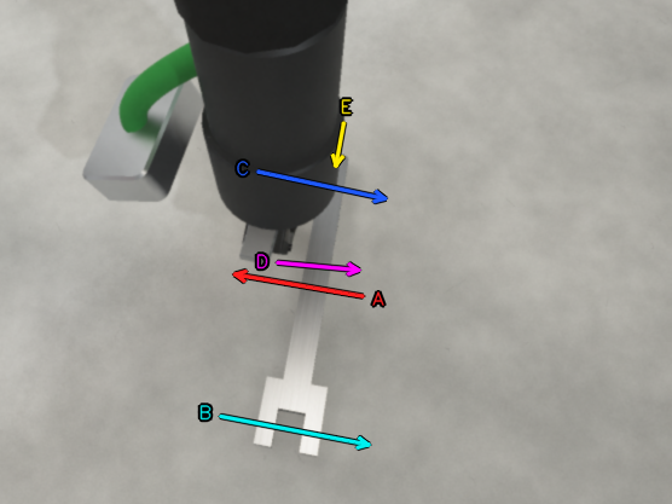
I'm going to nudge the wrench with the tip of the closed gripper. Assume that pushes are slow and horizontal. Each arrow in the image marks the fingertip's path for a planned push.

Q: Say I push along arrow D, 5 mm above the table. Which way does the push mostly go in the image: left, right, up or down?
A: right

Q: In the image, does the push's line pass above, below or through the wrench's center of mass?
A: Above it

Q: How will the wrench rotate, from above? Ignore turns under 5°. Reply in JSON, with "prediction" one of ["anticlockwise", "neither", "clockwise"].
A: {"prediction": "clockwise"}
